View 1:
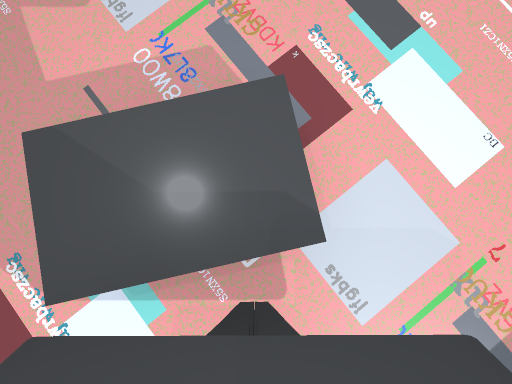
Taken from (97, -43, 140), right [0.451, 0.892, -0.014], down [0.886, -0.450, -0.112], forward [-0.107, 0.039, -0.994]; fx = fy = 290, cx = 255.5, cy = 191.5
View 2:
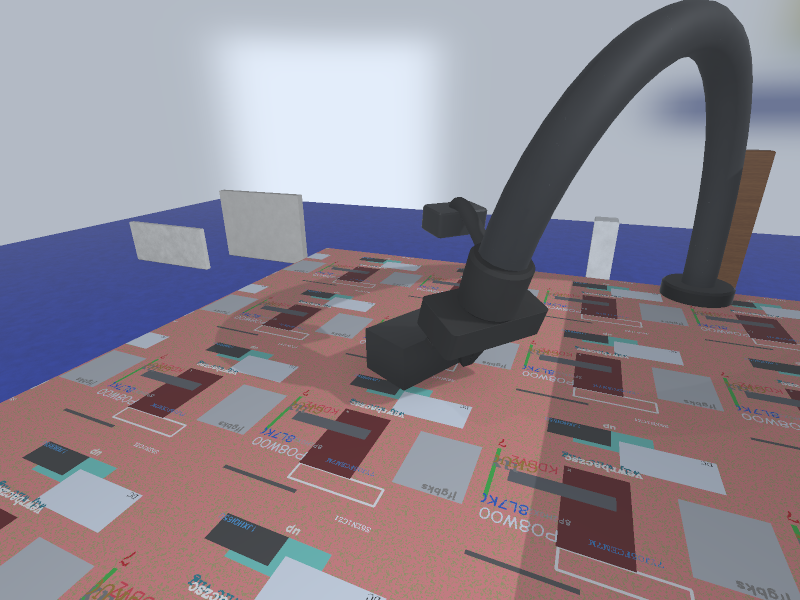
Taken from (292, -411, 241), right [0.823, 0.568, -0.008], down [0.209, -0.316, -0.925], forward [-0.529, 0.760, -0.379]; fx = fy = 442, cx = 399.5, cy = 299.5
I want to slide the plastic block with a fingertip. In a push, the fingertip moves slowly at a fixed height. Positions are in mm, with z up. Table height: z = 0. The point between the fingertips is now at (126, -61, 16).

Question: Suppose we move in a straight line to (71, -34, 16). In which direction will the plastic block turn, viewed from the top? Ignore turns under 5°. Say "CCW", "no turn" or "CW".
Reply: CCW
